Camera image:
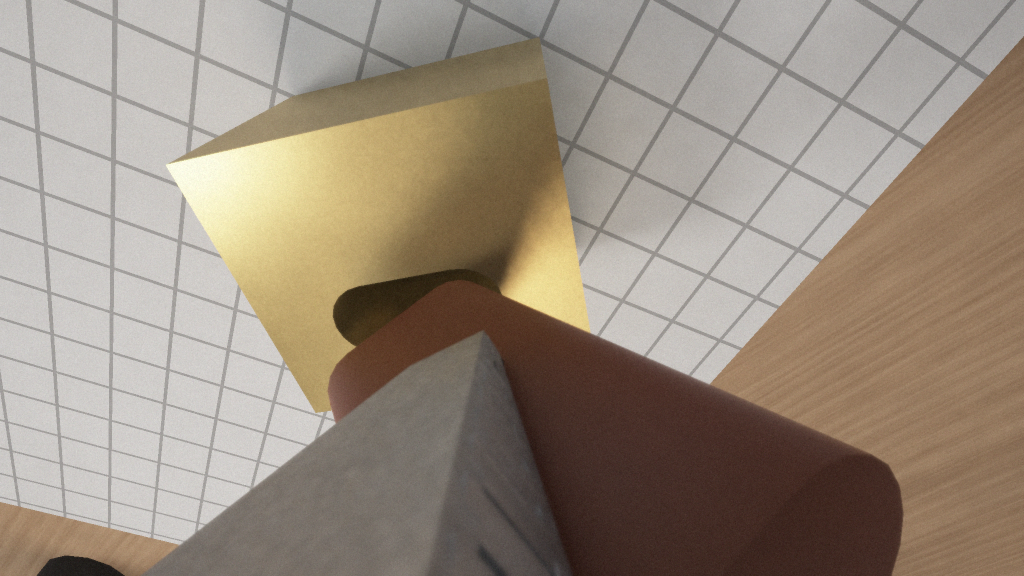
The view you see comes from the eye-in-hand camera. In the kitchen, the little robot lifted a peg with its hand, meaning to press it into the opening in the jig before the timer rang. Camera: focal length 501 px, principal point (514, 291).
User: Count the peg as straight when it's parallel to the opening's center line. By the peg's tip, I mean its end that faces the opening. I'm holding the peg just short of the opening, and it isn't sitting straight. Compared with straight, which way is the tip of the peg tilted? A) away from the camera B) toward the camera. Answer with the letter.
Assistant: A
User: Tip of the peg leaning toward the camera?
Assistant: No
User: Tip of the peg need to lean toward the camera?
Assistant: Yes
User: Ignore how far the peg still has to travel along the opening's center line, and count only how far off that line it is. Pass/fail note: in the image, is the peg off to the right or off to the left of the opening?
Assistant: Off to the right
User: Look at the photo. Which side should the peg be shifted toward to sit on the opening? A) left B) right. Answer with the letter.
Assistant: A
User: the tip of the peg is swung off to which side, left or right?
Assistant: left
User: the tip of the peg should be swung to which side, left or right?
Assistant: right
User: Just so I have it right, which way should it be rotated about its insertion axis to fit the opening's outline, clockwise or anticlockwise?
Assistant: Clockwise
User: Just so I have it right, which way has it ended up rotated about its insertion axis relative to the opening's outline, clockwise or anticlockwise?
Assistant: Anticlockwise
